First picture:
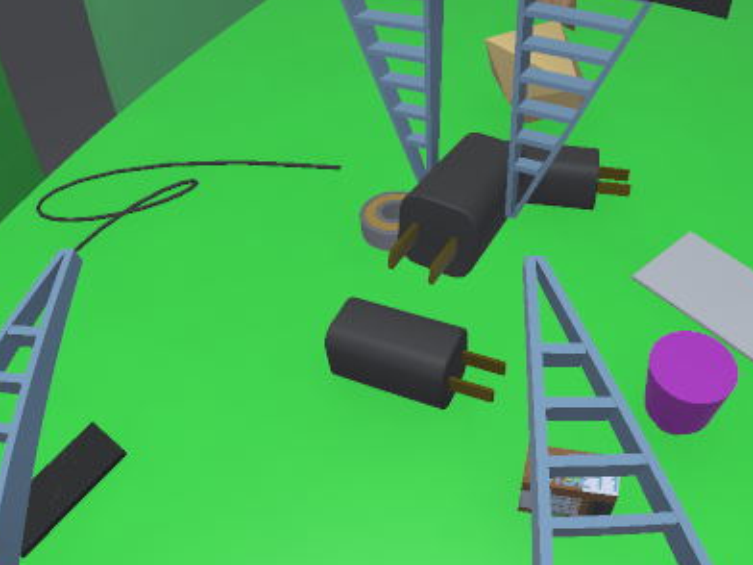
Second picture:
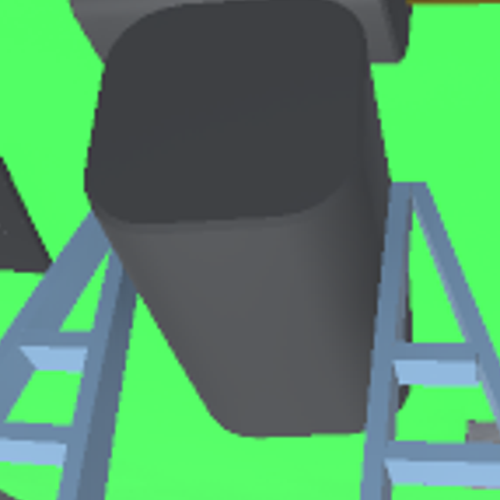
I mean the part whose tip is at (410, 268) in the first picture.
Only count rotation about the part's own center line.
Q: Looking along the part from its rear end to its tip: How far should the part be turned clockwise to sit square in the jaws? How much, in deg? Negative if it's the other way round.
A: 5
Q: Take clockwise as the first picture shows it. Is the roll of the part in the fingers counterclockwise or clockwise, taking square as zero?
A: clockwise
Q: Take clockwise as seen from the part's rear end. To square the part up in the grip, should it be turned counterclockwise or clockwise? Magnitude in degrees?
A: clockwise, 5 degrees
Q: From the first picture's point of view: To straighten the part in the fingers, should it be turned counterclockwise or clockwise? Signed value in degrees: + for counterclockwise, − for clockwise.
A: 5
